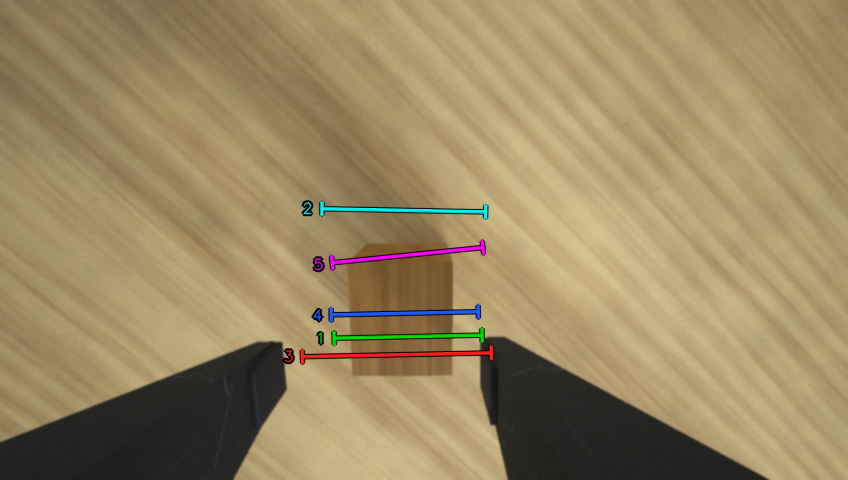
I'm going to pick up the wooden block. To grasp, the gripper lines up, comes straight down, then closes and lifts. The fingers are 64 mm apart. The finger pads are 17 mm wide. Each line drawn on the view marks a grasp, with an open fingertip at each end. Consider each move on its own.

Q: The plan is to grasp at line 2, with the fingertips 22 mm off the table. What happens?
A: The fingers miss it, and close on air.

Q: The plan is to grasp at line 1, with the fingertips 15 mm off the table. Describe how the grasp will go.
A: It's held firmly, and lifts cleanly.

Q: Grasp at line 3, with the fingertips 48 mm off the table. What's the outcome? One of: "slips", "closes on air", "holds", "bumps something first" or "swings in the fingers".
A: closes on air
